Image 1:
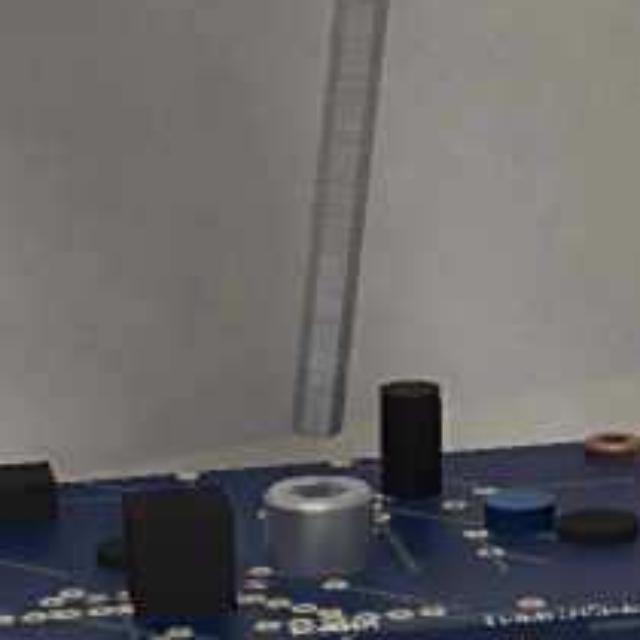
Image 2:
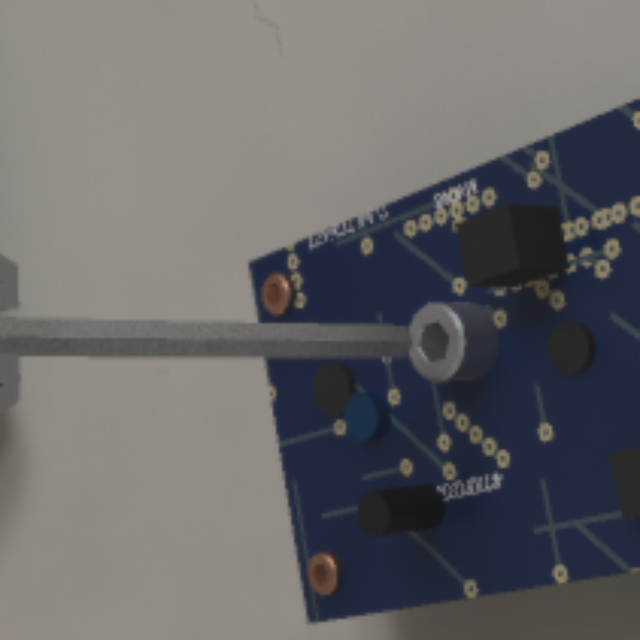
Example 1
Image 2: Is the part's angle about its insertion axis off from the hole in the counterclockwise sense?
No.

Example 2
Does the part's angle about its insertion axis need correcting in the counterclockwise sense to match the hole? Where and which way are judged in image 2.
Yes.

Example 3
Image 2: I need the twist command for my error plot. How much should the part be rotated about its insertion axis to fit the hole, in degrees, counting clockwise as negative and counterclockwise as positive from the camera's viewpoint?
12.7°

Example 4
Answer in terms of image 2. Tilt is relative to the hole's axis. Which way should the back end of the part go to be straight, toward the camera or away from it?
Toward the camera, by 7.3°.

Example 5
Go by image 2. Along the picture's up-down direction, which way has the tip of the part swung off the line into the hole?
Downward
